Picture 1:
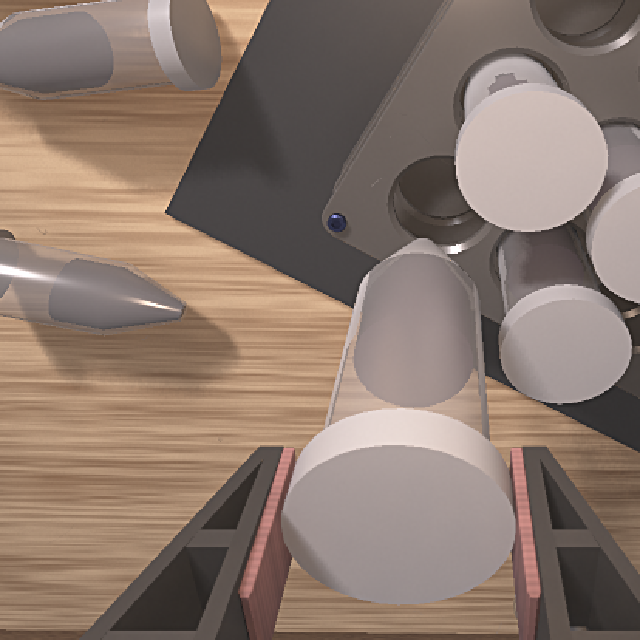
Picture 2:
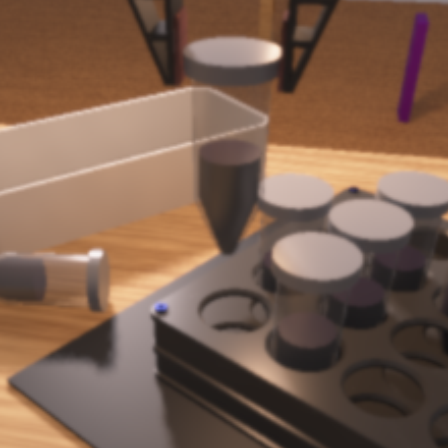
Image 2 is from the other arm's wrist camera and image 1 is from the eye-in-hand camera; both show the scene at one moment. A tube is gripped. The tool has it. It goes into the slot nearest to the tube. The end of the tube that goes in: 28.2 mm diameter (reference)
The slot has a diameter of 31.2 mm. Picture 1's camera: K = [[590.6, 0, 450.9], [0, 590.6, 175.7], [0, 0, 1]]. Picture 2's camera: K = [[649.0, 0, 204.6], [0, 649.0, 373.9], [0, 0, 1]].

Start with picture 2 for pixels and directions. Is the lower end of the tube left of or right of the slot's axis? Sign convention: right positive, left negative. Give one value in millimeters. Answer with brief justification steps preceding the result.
Tip at (227,252), slot at (235,309)
Gap along the axis ≈ 28.5 mm
Pushed straight in, it lands at (225,307)
Its miss has a component of 10.4 px left
Scale that way ≈ 2.21 px/mm
Offset = 10.4 / 2.21 = 4.7 mm
Final answer: -4.7
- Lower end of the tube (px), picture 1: (423,249)
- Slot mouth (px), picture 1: (442,206)
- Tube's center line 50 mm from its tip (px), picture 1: (411,383)
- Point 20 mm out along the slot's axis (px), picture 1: (441,238)
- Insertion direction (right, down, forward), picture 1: [0.00, -0.40, 0.92]
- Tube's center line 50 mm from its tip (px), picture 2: (230,135)
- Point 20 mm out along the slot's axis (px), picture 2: (237,272)
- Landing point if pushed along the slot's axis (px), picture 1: (427,202)
